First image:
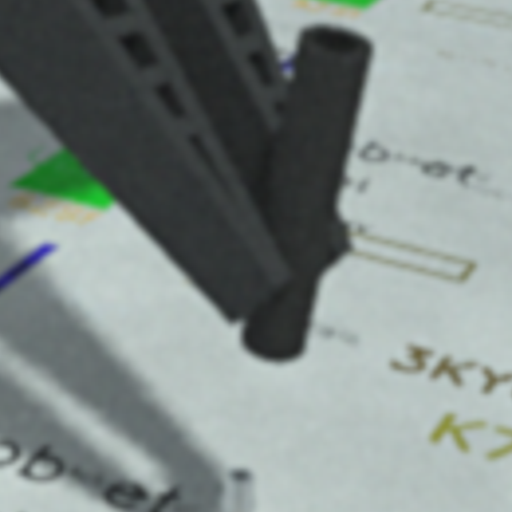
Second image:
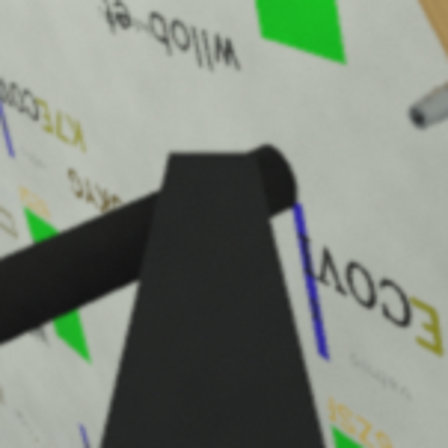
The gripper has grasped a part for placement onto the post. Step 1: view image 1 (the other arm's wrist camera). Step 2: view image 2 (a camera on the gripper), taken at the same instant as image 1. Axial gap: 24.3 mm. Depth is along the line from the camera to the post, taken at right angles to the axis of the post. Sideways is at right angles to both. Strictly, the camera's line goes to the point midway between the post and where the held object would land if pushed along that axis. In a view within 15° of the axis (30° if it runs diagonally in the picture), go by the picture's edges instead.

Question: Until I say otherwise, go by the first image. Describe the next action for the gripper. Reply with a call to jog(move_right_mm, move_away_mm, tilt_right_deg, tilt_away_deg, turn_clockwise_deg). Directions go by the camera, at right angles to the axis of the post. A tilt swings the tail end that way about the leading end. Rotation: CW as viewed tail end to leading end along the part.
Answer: jog(-3.3, 2.5, -6, 5, 0)
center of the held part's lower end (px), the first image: (272, 344)
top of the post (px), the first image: (240, 475)
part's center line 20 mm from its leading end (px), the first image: (298, 220)
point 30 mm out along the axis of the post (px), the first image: (252, 298)
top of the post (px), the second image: (417, 117)
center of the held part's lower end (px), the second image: (279, 175)
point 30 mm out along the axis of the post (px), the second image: (268, 210)
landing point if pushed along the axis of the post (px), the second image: (397, 104)
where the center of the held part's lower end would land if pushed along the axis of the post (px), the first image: (261, 486)
